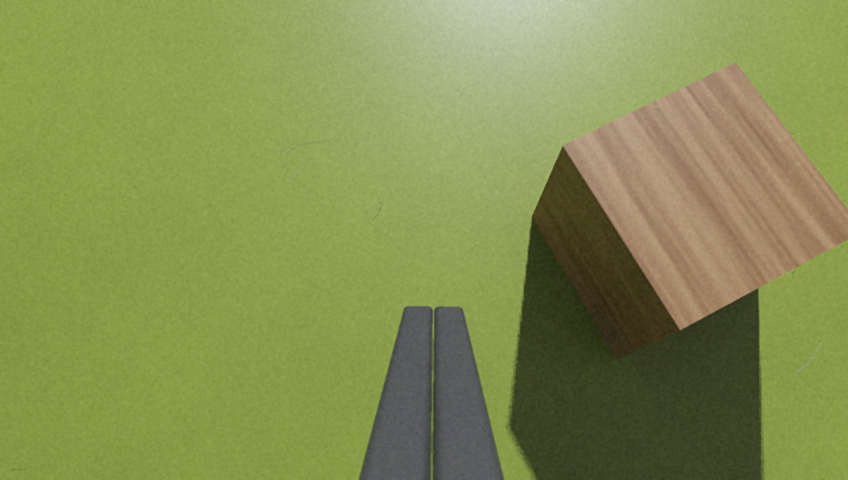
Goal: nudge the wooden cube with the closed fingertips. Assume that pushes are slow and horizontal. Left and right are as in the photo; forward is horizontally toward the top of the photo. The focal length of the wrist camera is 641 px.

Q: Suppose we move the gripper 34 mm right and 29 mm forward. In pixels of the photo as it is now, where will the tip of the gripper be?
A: [617, 186]

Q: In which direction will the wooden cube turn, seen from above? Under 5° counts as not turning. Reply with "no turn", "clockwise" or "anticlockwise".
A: clockwise

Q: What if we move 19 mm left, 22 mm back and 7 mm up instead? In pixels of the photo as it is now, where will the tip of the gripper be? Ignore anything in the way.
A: [311, 477]

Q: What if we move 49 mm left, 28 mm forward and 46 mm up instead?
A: [23, 48]

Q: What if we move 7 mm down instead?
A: [433, 347]
